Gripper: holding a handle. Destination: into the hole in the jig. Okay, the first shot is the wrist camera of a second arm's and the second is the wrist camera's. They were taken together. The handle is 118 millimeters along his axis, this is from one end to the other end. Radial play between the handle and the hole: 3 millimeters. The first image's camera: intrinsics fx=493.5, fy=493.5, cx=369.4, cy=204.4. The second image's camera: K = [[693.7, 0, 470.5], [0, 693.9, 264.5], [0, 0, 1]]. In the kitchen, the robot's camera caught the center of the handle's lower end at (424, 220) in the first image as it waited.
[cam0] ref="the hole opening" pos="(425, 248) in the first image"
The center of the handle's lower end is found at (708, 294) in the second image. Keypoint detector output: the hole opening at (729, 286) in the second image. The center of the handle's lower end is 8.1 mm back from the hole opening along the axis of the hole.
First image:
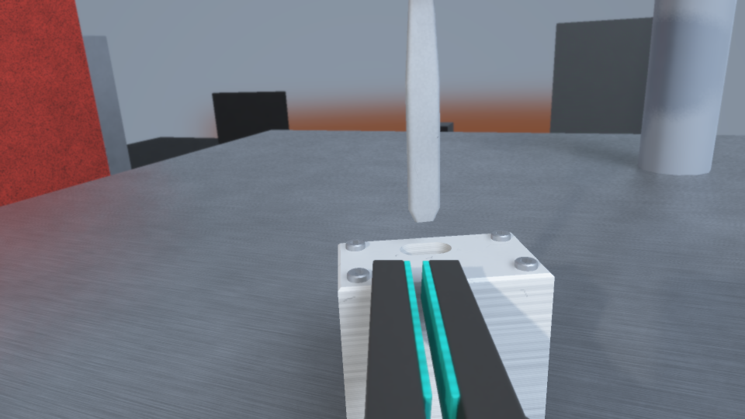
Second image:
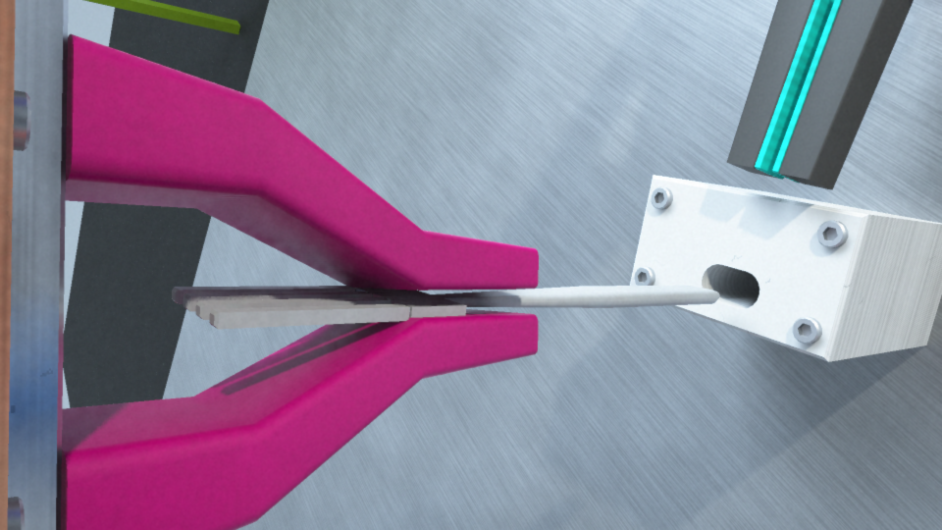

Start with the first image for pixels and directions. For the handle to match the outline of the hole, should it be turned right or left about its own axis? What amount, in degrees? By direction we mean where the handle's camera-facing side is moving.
6° left

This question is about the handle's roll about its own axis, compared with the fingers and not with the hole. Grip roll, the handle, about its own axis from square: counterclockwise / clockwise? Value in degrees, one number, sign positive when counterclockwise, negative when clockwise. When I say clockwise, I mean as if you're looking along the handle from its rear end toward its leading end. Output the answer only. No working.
-8

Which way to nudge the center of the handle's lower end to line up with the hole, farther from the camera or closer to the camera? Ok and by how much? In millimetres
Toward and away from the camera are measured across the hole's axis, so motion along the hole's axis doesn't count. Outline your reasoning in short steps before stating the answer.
The first image: leading end at (424, 220), hole at (425, 248)
The second image: leading end at (708, 294), hole at (729, 286)
Let g be the gap along the axis, d the offset away from the first image's camera, and s the offset to the right in the first image
s ≈ -0.3 mm
In the first image it looks 8.2 mm out along the axis: 0.93 g + 0.38 d = 8.2
In the second image it looks 1.8 mm across the axis (down is positive): 0.9 d - 0.43 s = 1.8
Solving: g = 8.1 mm, d = 1.9 mm
So: 1.9 mm closer

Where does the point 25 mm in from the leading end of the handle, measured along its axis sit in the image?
(423, 137)

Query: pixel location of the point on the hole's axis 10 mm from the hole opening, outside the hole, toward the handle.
(425, 216)

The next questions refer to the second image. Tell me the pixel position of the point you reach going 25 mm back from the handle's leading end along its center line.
(642, 295)

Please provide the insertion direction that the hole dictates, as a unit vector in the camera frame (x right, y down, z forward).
[0.78, 0.01, 0.63]

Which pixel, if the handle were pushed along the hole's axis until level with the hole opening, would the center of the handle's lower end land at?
(727, 293)

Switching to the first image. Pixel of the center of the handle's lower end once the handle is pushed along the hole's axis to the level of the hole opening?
(424, 246)
